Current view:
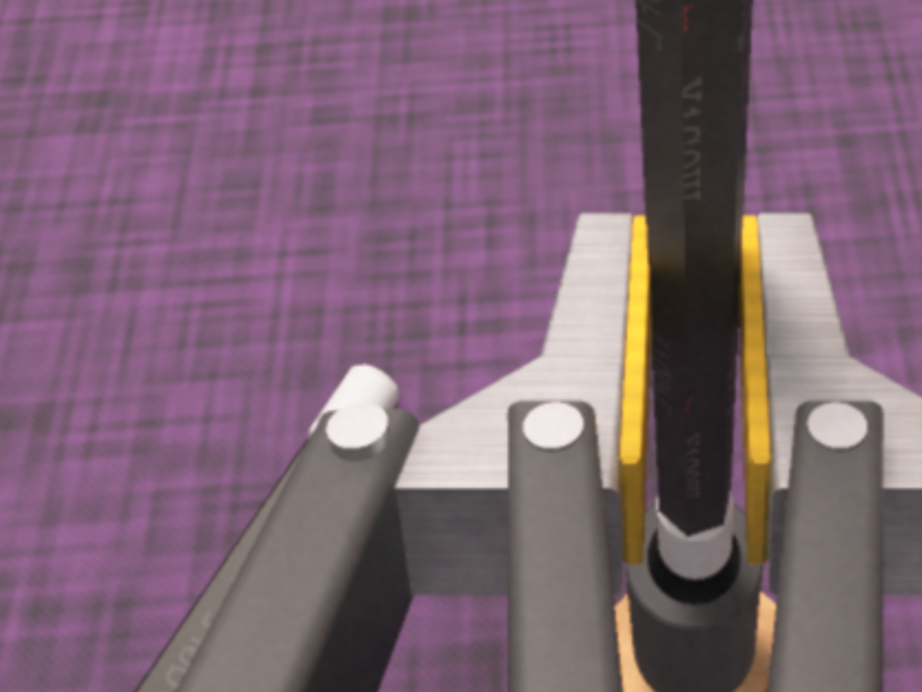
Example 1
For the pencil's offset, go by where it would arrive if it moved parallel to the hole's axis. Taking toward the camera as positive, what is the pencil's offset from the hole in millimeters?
-0.7 mm
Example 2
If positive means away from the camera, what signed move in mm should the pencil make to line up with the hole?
-0.7 mm
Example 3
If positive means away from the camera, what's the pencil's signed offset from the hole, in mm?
+0.7 mm
